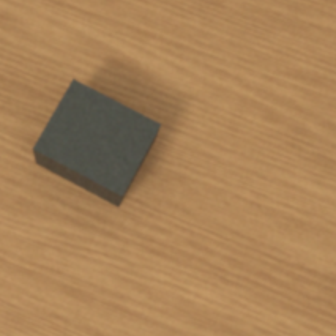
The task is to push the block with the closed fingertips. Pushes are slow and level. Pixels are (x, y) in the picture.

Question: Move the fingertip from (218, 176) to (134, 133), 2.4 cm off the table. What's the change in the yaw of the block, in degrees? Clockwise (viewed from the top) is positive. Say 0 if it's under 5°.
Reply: -16
